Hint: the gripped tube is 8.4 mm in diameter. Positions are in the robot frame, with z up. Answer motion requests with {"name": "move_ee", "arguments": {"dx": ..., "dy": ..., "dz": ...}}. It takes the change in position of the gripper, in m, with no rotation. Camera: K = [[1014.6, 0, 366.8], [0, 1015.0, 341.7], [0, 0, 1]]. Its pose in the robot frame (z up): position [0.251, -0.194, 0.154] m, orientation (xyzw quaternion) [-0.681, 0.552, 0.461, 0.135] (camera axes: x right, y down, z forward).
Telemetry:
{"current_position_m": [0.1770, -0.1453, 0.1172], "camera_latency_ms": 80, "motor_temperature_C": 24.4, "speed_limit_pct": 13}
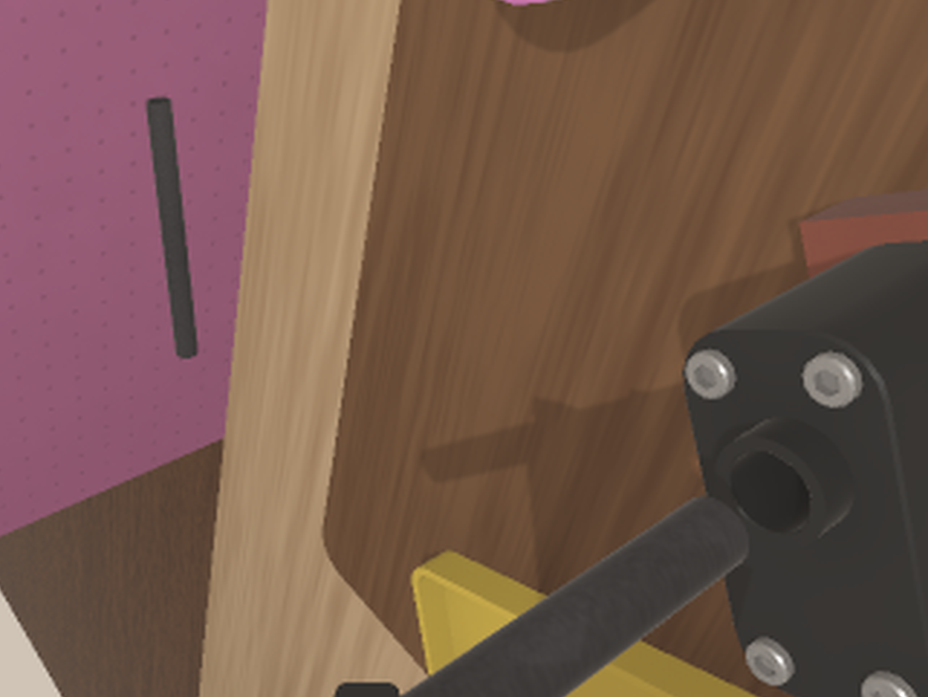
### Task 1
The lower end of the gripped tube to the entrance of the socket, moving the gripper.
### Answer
{"name": "move_ee", "arguments": {"dx": 0.0000, "dy": 0.0000, "dz": -0.0104}}
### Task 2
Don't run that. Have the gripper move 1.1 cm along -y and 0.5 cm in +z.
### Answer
{"name": "move_ee", "arguments": {"dx": 0.0000, "dy": -0.0110, "dz": 0.0050}}
